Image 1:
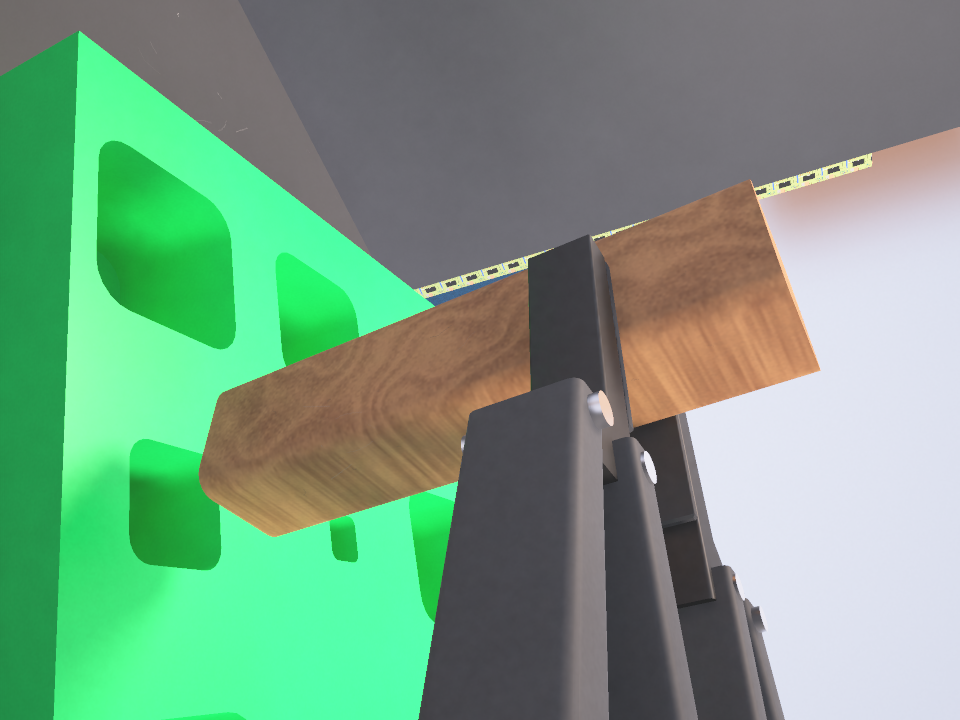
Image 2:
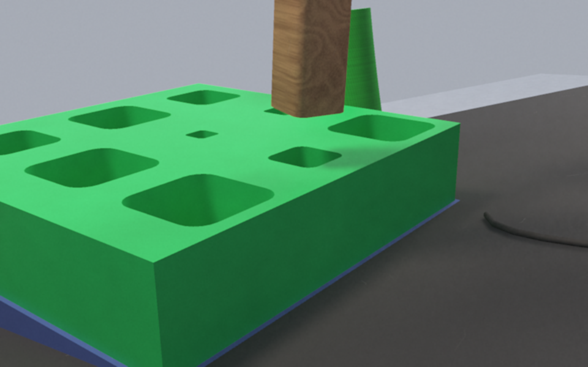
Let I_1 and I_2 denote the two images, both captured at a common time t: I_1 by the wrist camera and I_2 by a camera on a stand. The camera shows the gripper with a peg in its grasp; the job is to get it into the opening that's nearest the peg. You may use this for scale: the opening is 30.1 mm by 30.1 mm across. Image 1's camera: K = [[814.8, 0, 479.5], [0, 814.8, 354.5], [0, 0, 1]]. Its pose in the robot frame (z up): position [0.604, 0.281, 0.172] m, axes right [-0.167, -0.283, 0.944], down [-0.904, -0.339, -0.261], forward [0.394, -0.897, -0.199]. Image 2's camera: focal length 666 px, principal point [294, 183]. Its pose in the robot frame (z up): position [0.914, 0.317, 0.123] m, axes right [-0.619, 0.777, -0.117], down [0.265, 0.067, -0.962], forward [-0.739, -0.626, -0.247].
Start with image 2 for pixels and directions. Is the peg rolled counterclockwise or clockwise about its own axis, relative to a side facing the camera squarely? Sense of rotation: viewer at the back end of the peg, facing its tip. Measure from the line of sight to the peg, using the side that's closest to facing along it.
counterclockwise

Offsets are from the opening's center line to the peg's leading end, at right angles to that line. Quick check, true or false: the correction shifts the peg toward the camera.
False

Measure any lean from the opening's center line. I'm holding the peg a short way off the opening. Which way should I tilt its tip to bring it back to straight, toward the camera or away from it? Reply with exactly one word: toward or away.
toward

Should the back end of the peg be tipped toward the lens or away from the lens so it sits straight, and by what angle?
Away from the lens, 2.1°

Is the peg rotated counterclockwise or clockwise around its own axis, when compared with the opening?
clockwise

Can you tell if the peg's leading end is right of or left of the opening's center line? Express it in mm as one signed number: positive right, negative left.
1.1

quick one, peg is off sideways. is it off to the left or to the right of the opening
to the right

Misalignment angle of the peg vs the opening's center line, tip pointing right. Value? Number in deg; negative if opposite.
-3.1

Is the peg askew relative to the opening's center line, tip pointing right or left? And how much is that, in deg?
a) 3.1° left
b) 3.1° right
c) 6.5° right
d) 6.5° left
a
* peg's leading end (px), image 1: [252, 463]
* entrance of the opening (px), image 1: [177, 505]
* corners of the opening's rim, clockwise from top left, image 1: [129, 433], [217, 458], [222, 572], [129, 562]
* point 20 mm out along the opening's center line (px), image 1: [243, 484]
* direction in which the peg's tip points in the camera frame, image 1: [-0.87, 0.32, 0.38]
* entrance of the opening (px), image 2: [305, 156]
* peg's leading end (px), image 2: [307, 108]
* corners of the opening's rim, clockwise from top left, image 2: [262, 158], [299, 144], [346, 154], [311, 169]
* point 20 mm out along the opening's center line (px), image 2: [304, 117]
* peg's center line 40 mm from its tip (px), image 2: [311, 23]
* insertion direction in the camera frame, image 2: [0.01, 0.94, 0.33]
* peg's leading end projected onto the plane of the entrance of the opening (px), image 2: [307, 159]
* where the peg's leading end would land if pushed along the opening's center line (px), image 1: [166, 491]
